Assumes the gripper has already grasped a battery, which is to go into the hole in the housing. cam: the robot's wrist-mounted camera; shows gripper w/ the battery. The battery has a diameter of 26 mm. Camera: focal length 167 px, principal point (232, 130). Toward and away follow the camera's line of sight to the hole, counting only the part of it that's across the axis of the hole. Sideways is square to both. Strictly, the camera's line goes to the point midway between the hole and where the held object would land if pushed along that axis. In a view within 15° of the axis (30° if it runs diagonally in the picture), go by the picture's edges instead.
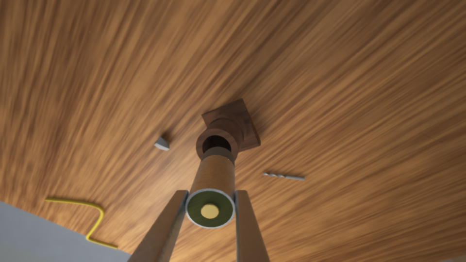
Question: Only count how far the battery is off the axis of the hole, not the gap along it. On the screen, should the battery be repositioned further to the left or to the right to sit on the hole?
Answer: It should be repositioned further to the left.
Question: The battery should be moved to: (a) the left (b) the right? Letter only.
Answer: a
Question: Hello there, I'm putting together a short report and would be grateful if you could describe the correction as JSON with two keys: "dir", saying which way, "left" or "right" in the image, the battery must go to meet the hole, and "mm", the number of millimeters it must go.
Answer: {"dir": "left", "mm": 6.4}
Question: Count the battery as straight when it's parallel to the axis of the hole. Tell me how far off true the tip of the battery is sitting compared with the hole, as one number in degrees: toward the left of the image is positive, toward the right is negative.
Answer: 8.9°
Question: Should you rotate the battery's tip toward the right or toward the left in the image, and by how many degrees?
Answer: Toward the right, 8.9°
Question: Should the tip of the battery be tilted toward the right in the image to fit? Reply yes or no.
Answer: yes
